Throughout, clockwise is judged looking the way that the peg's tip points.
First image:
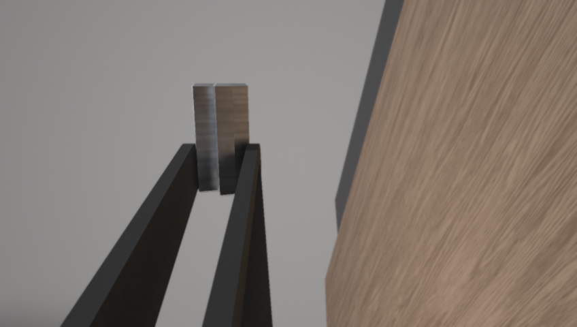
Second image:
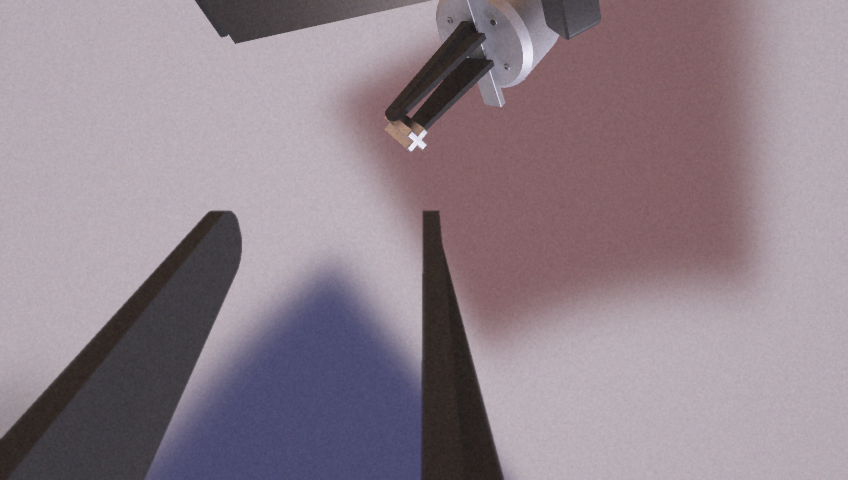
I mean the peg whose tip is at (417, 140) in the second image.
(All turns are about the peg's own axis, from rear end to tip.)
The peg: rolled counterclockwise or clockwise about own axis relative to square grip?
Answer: clockwise
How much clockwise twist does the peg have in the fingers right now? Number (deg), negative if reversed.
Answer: 18
